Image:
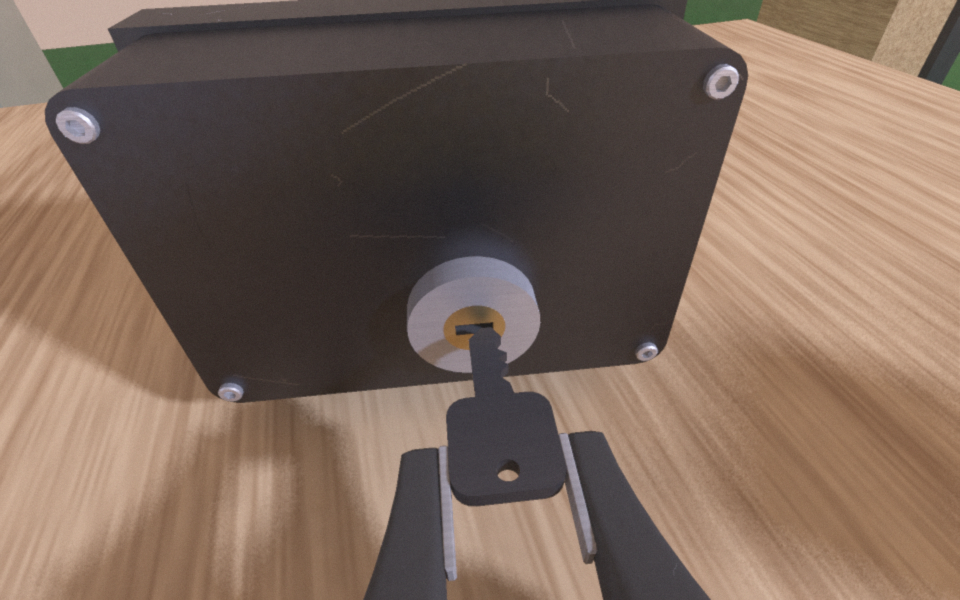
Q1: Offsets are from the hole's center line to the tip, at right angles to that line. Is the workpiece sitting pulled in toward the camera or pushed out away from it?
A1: Pulled in toward the camera, 0.8 mm.

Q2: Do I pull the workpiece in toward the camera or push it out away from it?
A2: Push it out away from the camera, 0.8 mm.

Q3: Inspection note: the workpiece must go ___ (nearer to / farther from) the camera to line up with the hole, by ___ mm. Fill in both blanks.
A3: Farther from, 0.8 mm

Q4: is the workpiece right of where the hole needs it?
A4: yes
